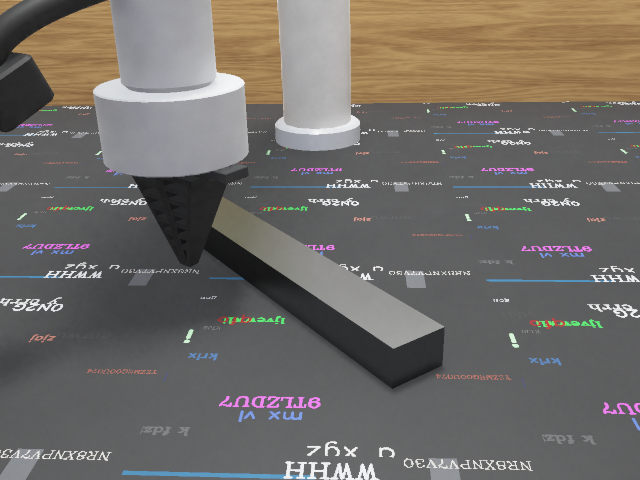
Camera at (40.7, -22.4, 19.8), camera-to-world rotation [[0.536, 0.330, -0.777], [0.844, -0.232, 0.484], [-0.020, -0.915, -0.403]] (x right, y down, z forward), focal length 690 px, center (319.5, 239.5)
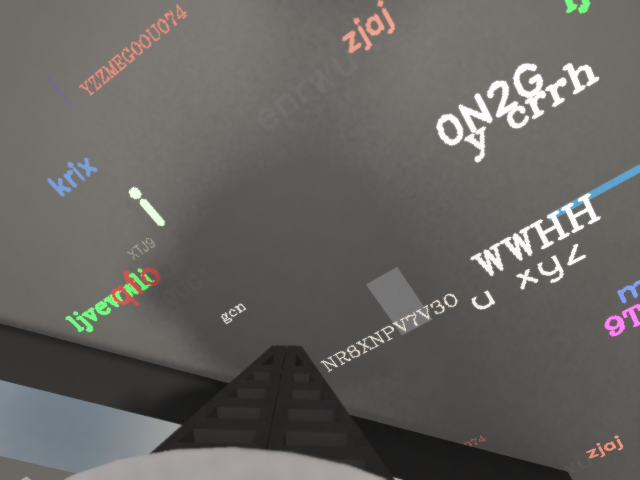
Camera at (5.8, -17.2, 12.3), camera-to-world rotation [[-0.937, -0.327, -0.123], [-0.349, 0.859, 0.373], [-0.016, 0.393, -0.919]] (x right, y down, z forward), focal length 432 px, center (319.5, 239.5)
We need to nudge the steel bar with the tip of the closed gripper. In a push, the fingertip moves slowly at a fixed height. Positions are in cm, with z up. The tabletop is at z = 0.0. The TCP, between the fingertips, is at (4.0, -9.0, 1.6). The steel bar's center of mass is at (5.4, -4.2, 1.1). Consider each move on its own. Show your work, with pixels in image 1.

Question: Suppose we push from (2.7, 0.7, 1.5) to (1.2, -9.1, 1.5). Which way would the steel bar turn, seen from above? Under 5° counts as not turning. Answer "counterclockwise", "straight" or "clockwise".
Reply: Center of mass: (269, 259)
Path: (312, 223) to (170, 249)
Looking along the push, its line passes 3.4 cm right of the center of mass.
Pushing on the right turns it counterclockwise.
Answer: counterclockwise

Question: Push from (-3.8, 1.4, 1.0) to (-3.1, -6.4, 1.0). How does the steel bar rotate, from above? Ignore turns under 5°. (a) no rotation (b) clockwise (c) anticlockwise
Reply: Center of mass: (269, 259)
Path: (275, 200) to (185, 225)
Looking along the push, its line passes 8.7 cm right of the center of mass.
Pushing on the right turns it counterclockwise.
Answer: c
